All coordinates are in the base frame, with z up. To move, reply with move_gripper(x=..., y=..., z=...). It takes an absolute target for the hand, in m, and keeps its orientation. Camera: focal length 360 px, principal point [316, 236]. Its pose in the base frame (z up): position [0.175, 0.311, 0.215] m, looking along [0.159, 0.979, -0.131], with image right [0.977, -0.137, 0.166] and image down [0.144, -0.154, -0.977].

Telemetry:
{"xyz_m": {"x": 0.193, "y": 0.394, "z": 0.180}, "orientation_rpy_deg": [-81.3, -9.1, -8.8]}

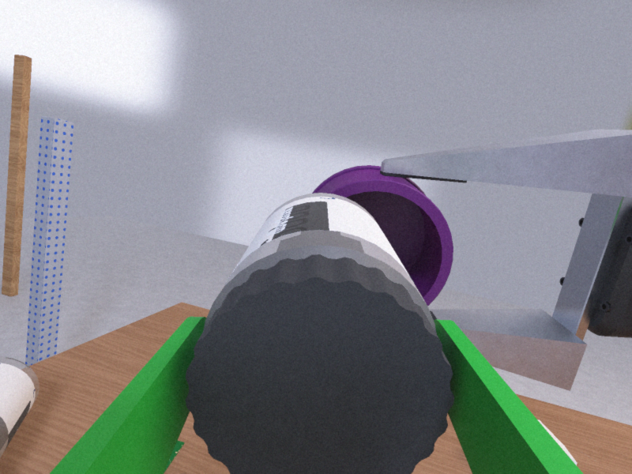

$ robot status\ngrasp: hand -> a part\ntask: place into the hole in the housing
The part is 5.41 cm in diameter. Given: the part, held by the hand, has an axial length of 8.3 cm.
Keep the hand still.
move_gripper(x=0.193, y=0.394, z=0.180)
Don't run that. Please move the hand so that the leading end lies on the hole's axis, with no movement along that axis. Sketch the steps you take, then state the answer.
Now at {"x": 0.193, "y": 0.394, "z": 0.180}
Move by {"x": 0.023, "y": -0.004, "z": 0.000}
x: 0.193 + 0.023 = 0.216
y: 0.394 - 0.004 = 0.390
z: 0.180 + 0.000 = 0.180
Answer: move_gripper(x=0.216, y=0.390, z=0.180)
